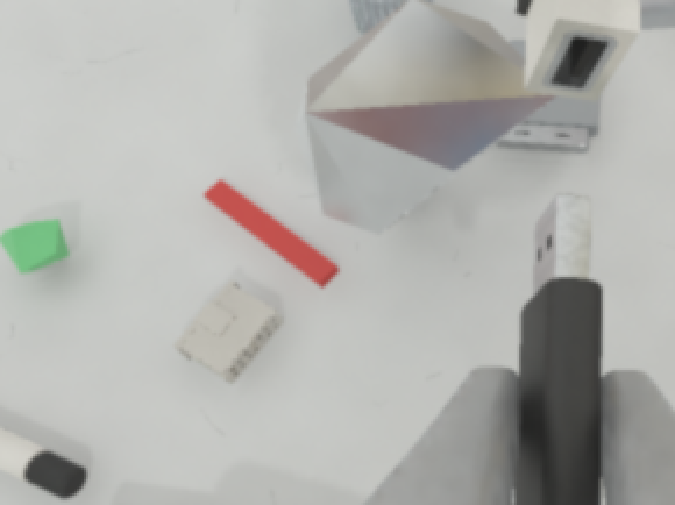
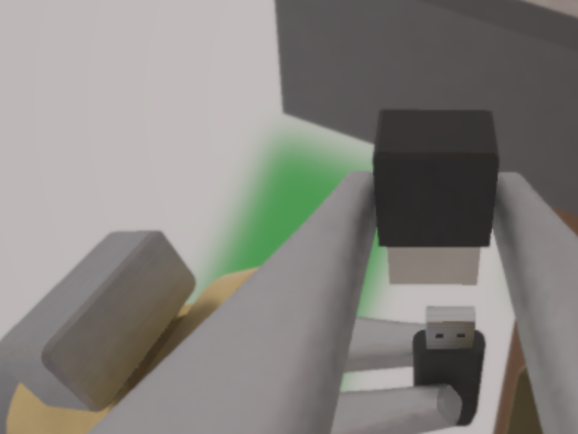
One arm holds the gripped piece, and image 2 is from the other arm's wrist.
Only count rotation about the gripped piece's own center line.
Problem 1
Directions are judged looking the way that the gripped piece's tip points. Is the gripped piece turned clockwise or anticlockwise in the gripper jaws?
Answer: Clockwise
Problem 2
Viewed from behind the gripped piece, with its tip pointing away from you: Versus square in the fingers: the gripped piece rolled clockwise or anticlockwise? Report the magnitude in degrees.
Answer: Clockwise, 15°
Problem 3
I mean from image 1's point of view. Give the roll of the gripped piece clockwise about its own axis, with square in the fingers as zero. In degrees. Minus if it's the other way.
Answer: 15
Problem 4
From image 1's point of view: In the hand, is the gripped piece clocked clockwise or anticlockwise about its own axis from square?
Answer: Clockwise
